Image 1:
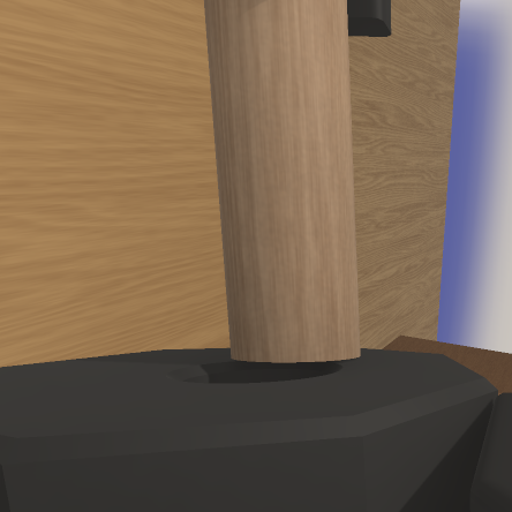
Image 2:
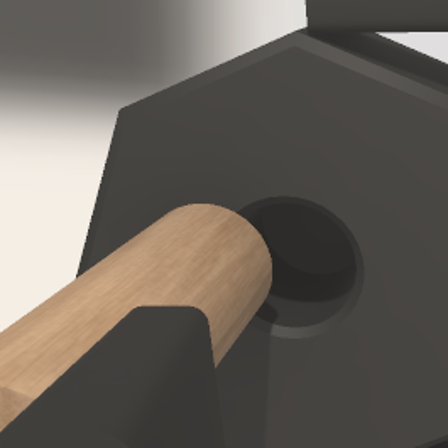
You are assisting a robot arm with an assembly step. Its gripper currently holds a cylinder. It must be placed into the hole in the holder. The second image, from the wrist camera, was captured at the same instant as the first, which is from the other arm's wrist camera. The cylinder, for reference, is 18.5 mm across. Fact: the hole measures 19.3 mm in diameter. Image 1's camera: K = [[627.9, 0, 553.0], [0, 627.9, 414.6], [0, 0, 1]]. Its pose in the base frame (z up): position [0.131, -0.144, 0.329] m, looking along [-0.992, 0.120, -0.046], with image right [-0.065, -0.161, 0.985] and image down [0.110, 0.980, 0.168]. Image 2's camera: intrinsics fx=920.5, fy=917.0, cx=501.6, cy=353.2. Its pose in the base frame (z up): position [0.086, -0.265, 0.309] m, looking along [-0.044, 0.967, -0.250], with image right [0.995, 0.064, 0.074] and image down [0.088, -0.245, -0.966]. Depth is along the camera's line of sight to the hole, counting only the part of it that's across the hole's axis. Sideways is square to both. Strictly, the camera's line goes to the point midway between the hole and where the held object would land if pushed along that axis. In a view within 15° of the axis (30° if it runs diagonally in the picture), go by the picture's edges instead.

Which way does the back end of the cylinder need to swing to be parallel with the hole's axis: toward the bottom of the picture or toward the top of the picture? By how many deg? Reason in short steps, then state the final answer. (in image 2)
Tip at [208, 266]
10 mm back along its center line: [187, 287]
If it were straight, that would be at [189, 287]
The difference has a component of 0.3 px toward the top of the picture
At about 7.05 px/mm, that's 0.3 / 7.05 = 0.0 mm
Its back end leans asin(0.0 / 10) = 0° that way
Answer: 0°

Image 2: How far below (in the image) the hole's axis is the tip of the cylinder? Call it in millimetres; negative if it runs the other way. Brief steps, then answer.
Tip at [208, 266], hole at [289, 269]
Gap along the axis ≈ 0.4 mm
Pushed straight in, it lands at [209, 265]
Its miss has a component of 5.3 px toward the top of the picture
Scale that way ≈ 6.57 px/mm
Offset = 5.3 / 6.57 = 0.8 mm
Answer: -0.8

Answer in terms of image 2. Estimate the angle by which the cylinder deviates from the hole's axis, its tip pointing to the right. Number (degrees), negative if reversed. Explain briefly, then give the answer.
Tip at [208, 266]
10 mm back along its center line: [187, 287]
If it were straight, that would be at [189, 287]
The difference has a component of 2.6 px to the left
At about 7.45 px/mm, that's 2.6 / 7.45 = 0.3 mm
Its back end leans asin(0.3 / 10) = 2° that way, so its tip points to the right
Answer: 2
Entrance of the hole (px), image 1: [258, 370]
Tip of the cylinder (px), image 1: [298, 356]
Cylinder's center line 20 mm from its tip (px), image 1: [290, 222]
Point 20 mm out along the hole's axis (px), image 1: [245, 217]
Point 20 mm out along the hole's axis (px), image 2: [261, 316]
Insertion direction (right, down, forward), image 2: [-0.03, -0.39, 0.92]
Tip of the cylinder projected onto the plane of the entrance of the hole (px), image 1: [298, 359]
